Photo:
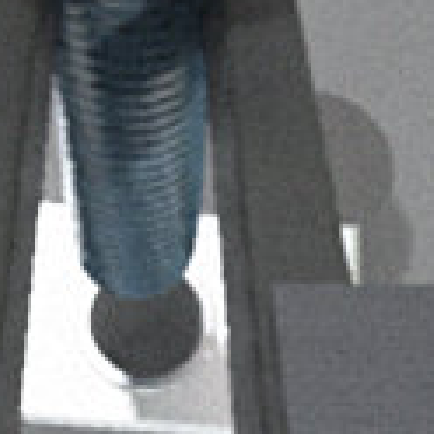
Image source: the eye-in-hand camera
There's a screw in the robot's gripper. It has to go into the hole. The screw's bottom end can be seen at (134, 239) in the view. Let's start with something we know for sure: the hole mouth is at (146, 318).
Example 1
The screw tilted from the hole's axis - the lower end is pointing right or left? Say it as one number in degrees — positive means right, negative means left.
0
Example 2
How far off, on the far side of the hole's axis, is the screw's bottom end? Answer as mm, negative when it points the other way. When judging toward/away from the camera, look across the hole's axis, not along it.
0.1
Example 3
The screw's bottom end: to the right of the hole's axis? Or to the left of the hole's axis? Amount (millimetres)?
2.0 mm left
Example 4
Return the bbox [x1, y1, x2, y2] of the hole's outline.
[86, 261, 205, 378]
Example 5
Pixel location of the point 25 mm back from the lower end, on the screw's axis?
(134, 165)
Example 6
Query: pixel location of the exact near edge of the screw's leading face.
(133, 297)
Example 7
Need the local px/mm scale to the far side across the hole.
5.7
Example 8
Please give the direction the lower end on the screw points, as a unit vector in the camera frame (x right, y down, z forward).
[0.00, 0.61, 0.79]
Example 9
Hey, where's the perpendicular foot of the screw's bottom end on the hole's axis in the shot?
(148, 240)
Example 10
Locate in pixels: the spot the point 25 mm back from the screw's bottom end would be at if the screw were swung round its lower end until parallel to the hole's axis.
(135, 165)
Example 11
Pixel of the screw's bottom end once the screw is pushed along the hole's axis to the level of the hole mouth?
(134, 318)
